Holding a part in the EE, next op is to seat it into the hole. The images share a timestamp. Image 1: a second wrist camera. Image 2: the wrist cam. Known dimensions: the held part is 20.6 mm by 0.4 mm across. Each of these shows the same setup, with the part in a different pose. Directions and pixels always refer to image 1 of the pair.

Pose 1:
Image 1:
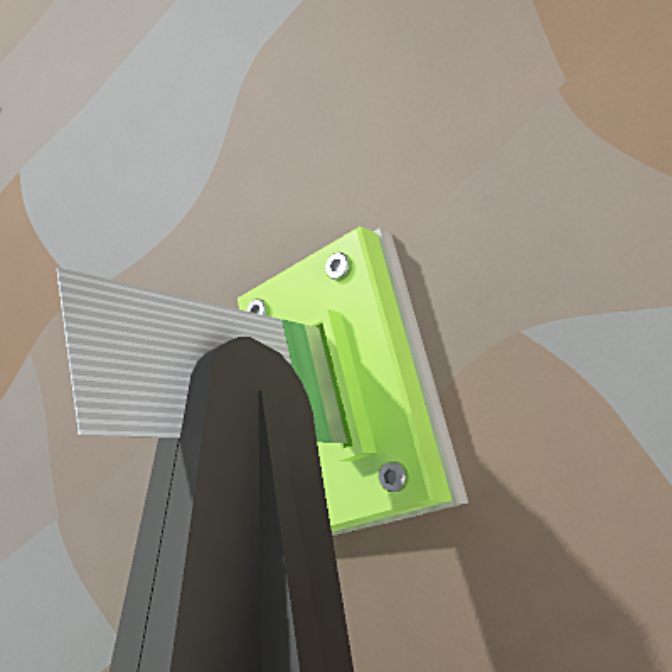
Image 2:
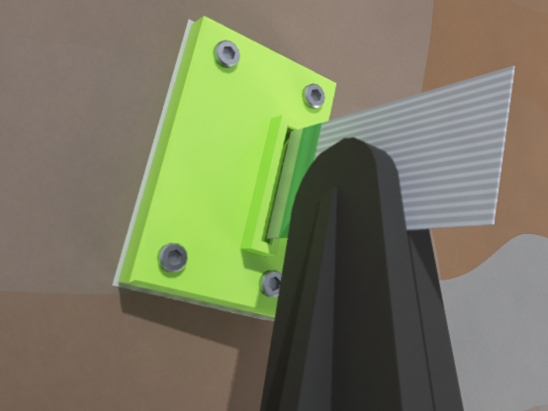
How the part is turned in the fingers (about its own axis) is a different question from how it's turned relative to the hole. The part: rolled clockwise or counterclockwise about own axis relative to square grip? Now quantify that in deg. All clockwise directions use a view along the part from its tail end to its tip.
0 degrees
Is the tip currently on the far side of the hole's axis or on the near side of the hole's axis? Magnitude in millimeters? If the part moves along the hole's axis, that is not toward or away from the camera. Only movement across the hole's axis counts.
0.0 mm
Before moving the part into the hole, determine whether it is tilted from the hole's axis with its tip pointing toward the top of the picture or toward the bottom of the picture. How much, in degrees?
0 degrees
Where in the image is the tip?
(331, 384)

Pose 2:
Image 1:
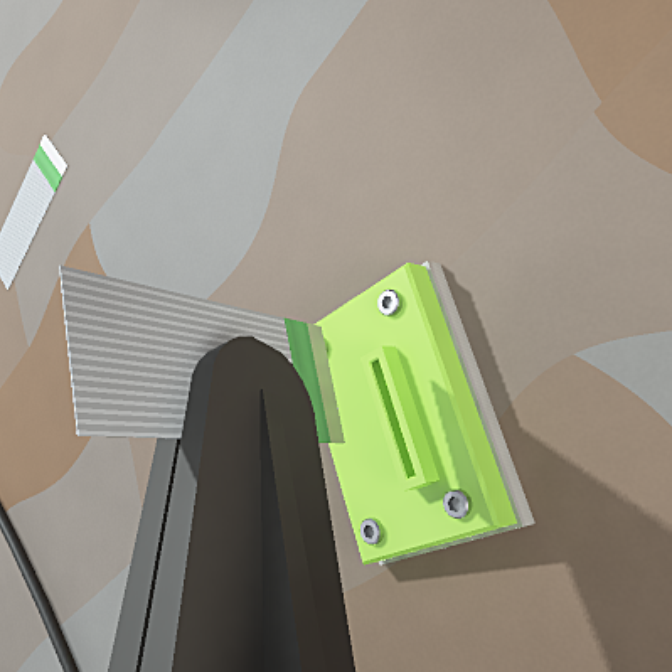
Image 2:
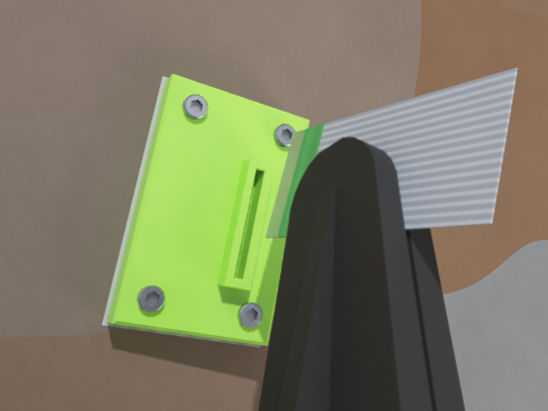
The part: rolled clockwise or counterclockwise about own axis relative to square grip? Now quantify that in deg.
2 degrees clockwise
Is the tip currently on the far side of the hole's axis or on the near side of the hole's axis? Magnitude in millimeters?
2.7 mm to the far side
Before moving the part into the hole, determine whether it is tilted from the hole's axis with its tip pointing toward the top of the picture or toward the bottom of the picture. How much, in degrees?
4 degrees down
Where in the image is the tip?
(332, 383)

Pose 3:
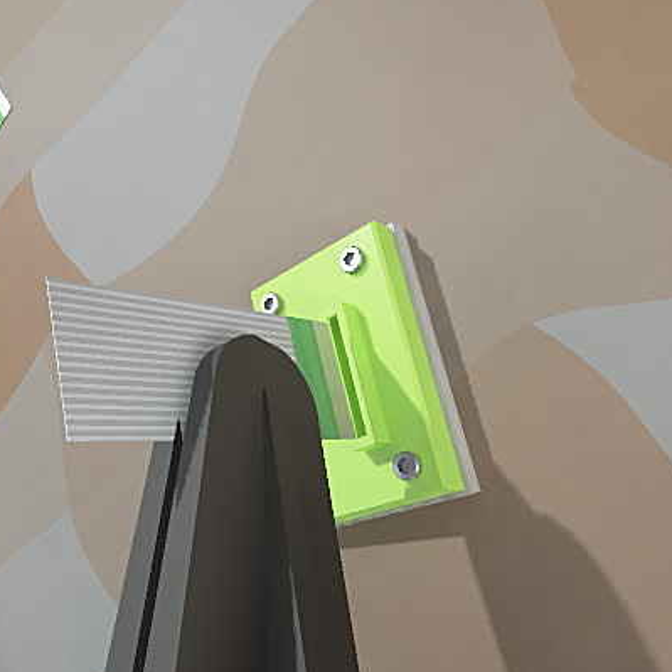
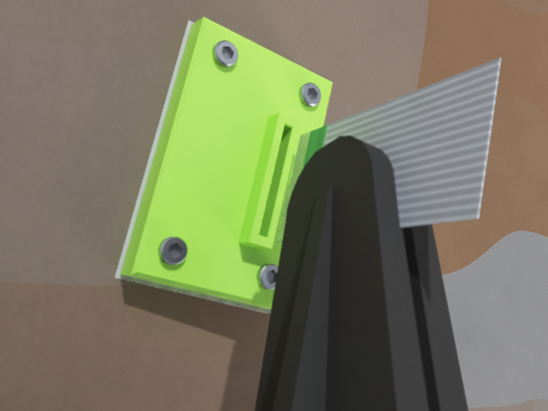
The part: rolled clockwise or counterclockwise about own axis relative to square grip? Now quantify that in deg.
0 degrees
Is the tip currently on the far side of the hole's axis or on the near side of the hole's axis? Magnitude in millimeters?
1.6 mm to the near side
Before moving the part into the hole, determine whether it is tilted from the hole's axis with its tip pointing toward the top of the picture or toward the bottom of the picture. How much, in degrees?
2 degrees up
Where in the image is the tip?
(340, 379)

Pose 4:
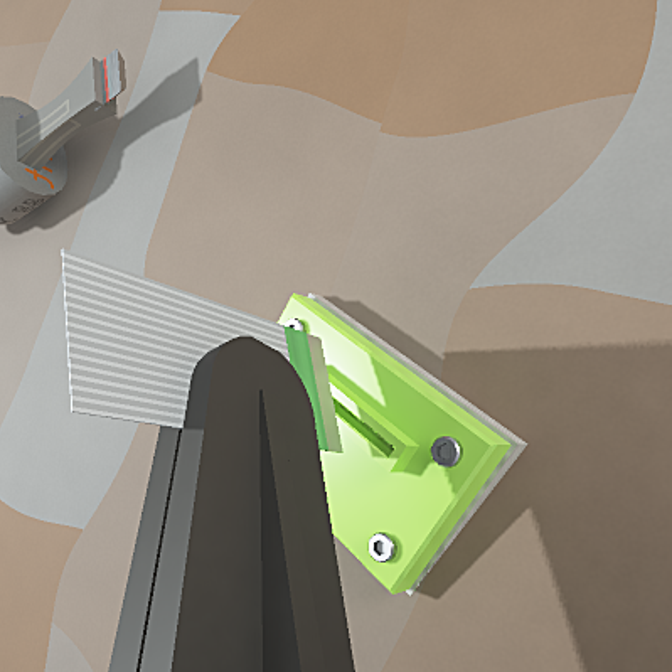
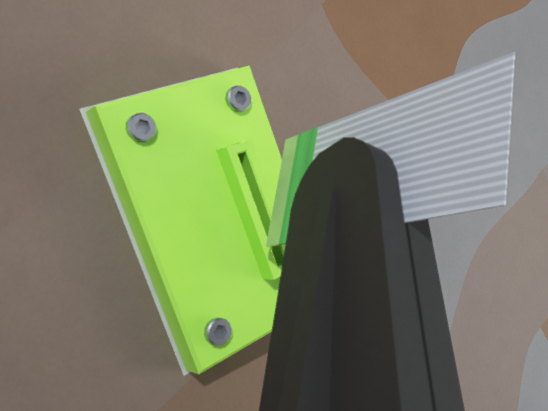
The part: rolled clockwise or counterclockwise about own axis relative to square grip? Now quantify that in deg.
0 degrees
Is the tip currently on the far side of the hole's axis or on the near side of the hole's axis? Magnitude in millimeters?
1.0 mm to the far side
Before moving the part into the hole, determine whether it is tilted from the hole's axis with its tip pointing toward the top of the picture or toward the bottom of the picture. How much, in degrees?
5 degrees down
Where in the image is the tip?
(330, 394)
